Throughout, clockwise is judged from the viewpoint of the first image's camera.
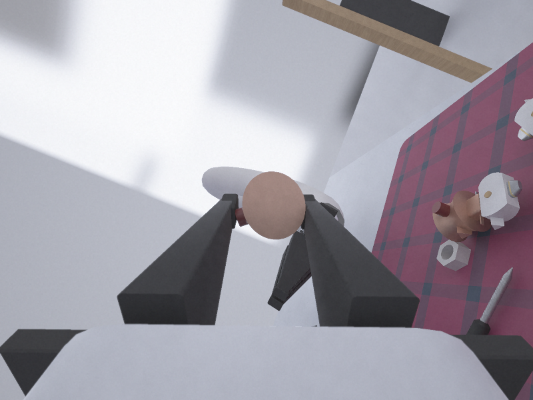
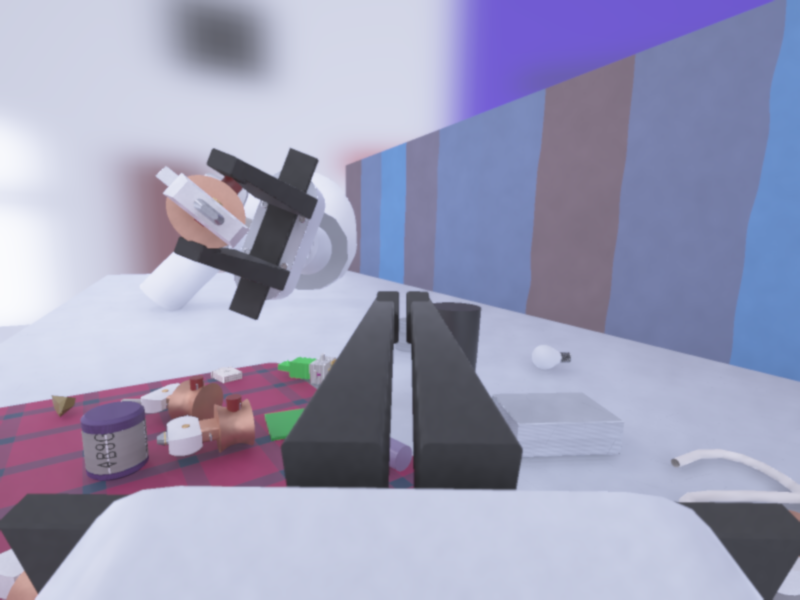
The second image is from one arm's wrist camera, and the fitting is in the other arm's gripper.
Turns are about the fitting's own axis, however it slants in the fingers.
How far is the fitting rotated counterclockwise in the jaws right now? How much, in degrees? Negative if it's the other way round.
19
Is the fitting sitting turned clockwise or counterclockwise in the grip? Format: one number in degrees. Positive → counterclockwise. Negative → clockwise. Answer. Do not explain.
19
